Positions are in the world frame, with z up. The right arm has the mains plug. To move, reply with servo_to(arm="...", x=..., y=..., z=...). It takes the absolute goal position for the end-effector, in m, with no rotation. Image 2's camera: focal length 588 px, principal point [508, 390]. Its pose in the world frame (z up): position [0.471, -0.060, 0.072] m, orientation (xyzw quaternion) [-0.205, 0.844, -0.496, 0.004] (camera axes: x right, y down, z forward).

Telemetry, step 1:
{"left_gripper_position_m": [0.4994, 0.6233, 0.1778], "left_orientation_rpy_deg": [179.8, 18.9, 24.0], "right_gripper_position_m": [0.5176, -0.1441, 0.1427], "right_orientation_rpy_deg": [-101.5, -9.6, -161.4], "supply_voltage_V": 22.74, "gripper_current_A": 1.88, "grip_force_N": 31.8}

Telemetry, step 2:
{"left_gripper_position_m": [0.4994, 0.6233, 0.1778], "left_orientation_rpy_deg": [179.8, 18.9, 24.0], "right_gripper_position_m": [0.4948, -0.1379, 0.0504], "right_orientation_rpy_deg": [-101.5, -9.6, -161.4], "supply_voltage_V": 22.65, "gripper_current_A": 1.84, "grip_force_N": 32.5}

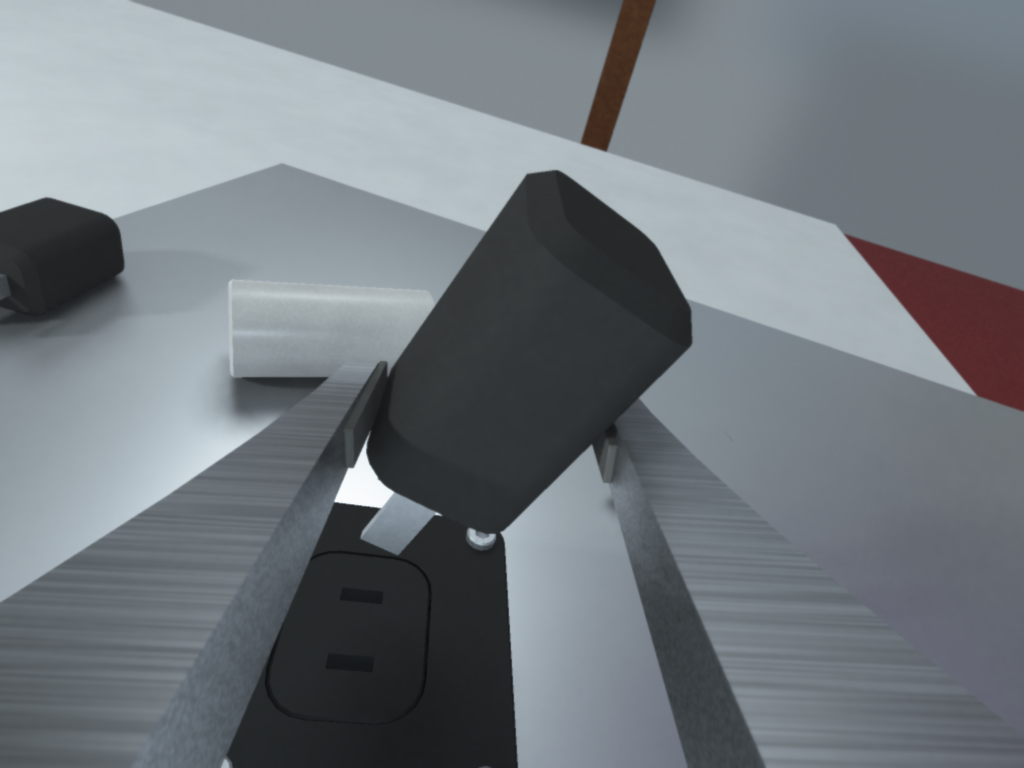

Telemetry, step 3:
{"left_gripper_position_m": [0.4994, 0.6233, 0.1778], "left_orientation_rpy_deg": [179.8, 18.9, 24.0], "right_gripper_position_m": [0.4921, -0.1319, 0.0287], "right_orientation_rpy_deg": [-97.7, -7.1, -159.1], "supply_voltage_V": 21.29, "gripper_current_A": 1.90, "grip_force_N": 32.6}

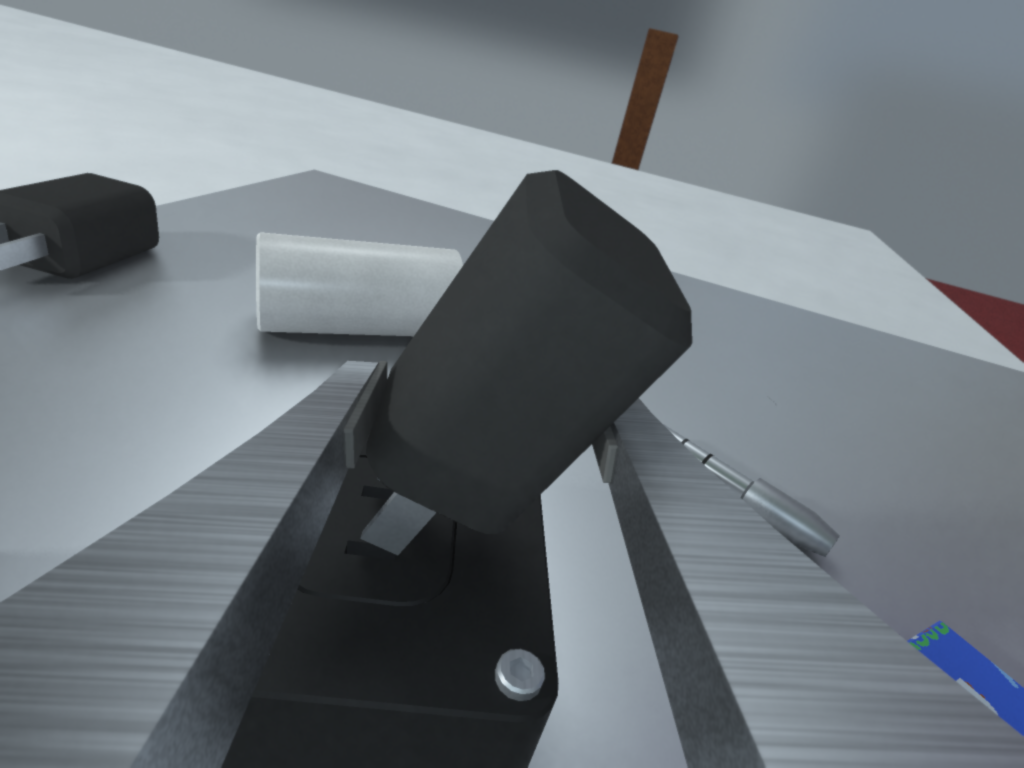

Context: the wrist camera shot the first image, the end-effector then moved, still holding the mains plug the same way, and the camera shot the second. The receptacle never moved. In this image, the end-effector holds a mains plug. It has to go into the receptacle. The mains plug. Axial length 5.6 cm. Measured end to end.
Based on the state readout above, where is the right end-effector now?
[0.4921, -0.1319, 0.0287]
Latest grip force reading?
32.6 N
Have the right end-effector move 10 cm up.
servo_to(arm="right", x=0.4921, y=-0.1319, z=0.1287)
